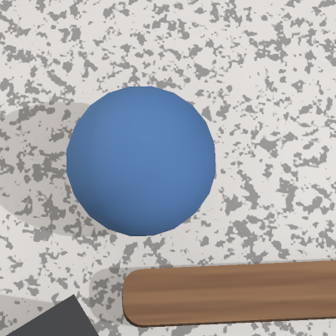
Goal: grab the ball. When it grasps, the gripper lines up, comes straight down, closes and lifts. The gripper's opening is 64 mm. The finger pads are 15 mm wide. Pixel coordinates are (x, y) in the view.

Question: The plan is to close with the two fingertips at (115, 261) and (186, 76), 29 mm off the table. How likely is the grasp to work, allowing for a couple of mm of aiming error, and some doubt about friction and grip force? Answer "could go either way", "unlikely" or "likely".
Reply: likely
